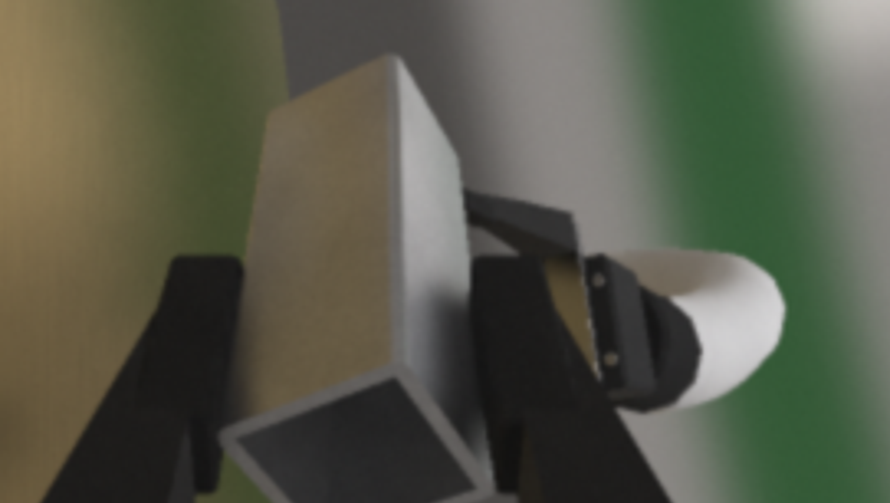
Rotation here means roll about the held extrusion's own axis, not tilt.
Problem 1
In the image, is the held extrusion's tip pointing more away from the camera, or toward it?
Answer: away
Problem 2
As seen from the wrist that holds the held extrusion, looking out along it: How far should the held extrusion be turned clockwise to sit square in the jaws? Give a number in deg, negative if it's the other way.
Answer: 29
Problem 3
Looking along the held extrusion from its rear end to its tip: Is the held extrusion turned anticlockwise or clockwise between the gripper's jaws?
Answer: anticlockwise
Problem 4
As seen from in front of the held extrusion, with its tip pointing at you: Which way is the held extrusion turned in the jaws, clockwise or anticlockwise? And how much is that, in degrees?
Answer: clockwise, 29 degrees
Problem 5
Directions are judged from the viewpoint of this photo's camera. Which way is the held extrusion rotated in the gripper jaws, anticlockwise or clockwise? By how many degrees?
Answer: anticlockwise, 29 degrees
